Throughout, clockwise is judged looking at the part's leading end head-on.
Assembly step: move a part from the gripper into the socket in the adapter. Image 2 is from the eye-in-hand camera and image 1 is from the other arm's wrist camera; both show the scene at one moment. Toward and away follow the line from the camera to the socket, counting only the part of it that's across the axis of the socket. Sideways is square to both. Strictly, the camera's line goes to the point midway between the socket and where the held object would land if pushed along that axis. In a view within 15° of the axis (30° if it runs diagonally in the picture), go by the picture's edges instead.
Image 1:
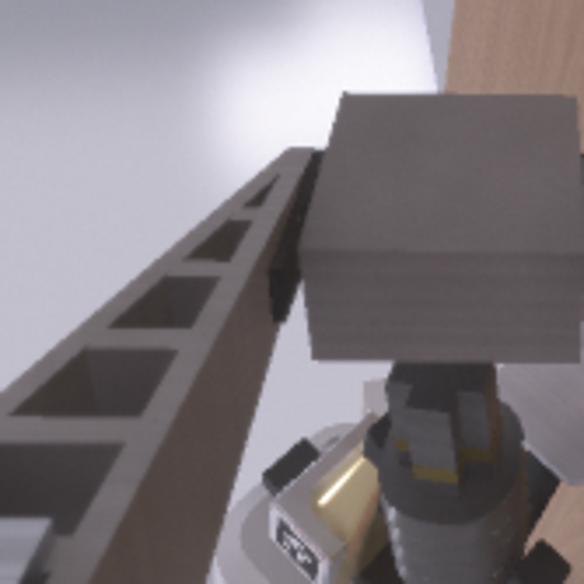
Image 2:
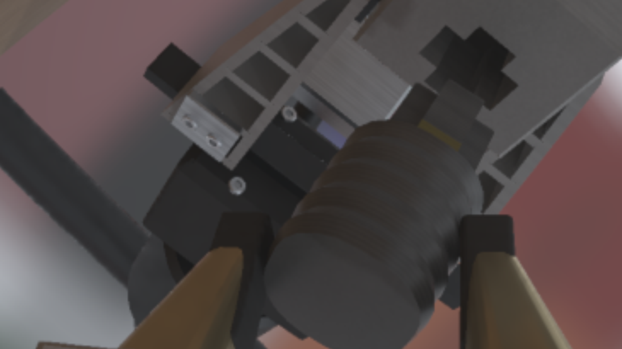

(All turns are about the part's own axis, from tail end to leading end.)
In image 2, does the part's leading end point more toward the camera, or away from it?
Away

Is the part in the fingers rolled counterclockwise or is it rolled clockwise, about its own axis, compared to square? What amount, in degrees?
Counterclockwise, 28 degrees

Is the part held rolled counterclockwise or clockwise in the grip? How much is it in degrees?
Counterclockwise, 28 degrees
